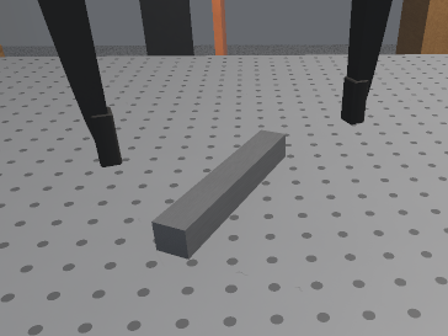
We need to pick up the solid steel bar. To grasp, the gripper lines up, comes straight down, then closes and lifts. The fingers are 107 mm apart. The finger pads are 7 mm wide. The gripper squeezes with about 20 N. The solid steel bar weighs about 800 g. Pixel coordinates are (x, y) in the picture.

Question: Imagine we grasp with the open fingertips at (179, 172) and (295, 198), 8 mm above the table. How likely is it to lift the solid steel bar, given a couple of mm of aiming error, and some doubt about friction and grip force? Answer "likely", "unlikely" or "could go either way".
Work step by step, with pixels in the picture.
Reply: Way in: clear.
The fingers overlap it by 15 mm from their tips.
Width at the pads: 25 mm
Once gripped, the pads press on it head-on.
Weight: about 800 g
Center of mass: (231, 182), 3 mm horizontally from the middle of where it's gripped
The pads can hold that.
Answer: likely
